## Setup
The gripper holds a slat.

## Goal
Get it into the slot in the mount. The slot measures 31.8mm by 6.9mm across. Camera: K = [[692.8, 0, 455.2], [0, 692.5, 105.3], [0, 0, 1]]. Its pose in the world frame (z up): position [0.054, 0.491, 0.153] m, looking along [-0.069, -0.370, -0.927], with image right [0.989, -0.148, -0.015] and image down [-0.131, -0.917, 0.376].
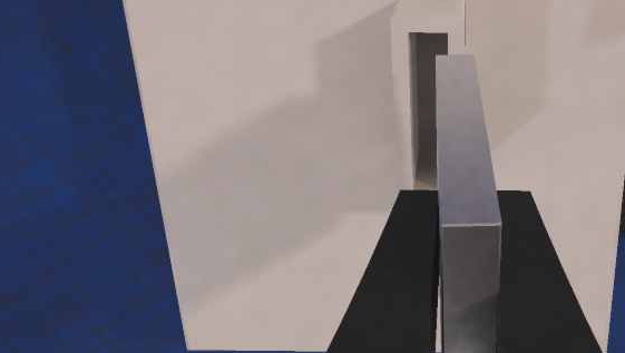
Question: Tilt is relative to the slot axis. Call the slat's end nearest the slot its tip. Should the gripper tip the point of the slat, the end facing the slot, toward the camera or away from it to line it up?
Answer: Away from it

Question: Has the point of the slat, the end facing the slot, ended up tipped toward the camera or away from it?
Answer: Toward the camera

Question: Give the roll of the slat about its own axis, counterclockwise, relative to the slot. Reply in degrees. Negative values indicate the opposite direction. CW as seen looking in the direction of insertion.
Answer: 0

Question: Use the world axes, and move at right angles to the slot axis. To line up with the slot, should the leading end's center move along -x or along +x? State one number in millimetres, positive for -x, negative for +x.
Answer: 4.7

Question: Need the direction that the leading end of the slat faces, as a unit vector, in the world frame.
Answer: [-0.04, 0.08, -1.00]

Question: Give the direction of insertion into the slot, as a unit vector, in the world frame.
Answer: [0.00, 0.00, -1.00]

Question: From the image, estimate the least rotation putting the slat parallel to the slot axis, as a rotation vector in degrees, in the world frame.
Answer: [-5, -2, 0]

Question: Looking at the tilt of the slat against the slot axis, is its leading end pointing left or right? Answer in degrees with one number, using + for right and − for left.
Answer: -3

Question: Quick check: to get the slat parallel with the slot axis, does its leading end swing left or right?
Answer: Right

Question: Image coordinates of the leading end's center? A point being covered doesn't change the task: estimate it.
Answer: [454, 139]

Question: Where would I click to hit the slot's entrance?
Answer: [429, 116]

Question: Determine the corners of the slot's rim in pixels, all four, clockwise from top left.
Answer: [408, 32], [447, 32], [448, 193], [412, 192]

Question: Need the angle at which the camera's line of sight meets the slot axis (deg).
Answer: 23

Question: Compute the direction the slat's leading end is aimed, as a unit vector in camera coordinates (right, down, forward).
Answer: [-0.04, -0.44, 0.90]

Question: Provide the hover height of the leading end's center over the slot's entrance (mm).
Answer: 9.6

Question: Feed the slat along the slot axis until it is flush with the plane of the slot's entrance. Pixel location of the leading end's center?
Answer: [455, 117]

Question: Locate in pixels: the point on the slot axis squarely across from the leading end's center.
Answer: [426, 138]
